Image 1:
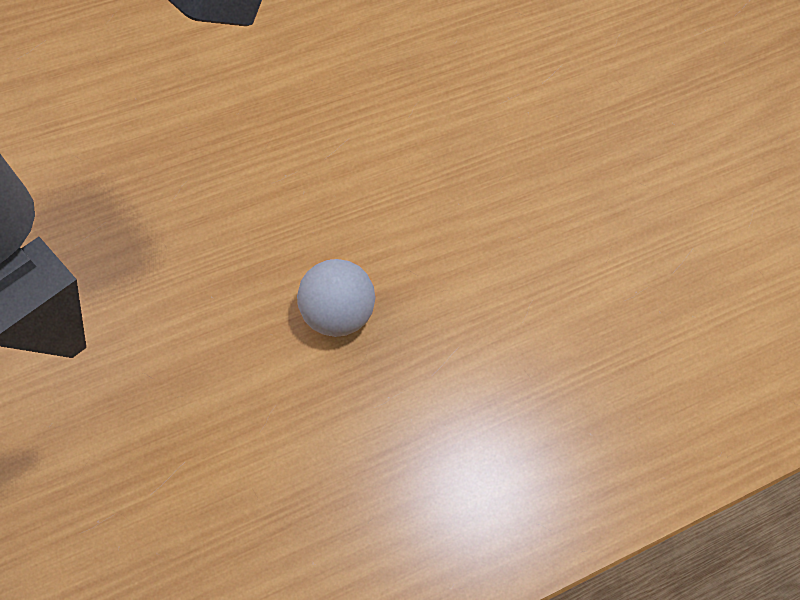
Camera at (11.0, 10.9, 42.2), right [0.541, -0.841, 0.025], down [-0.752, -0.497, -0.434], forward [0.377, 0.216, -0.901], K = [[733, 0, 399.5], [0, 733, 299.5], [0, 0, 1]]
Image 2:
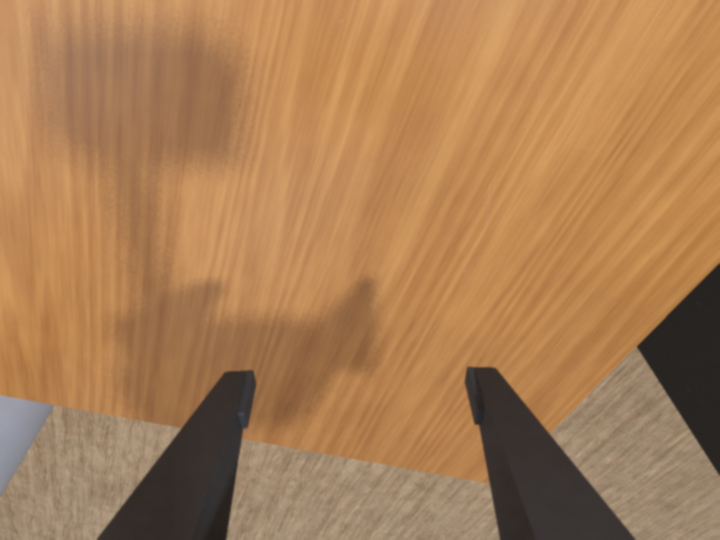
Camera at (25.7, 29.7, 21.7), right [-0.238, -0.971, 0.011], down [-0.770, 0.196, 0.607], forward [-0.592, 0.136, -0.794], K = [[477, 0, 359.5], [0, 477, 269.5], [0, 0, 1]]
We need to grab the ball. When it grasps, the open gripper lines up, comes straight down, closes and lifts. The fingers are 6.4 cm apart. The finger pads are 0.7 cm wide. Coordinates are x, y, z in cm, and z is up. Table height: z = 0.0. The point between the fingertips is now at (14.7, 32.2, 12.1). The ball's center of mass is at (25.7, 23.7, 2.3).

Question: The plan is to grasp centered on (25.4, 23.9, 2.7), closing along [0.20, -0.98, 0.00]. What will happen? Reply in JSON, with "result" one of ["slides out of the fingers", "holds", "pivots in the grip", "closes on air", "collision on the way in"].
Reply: {"result": "holds"}
